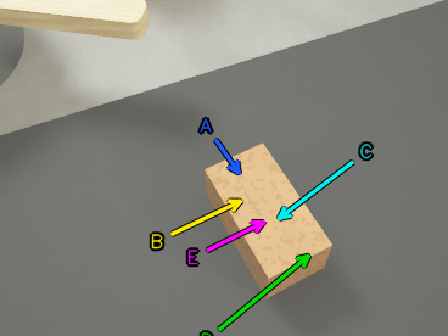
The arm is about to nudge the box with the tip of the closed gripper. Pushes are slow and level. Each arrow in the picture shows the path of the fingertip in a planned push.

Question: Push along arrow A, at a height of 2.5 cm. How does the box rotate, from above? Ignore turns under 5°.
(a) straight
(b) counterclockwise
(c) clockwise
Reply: a
